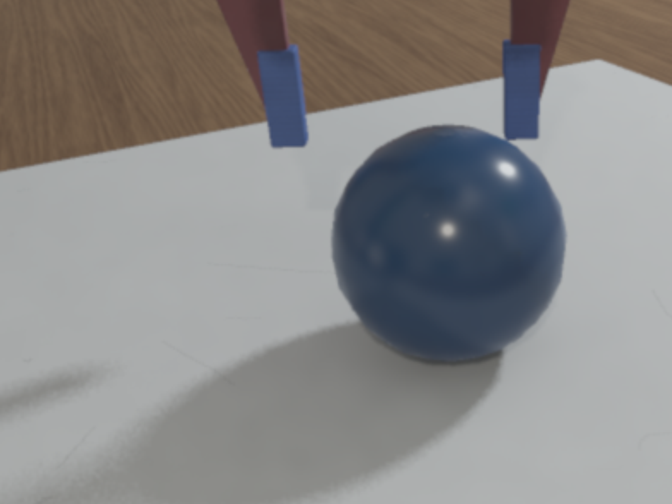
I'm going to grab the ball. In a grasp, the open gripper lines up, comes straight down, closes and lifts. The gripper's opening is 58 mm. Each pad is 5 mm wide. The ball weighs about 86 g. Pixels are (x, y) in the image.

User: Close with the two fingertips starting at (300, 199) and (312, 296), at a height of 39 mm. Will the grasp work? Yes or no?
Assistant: No
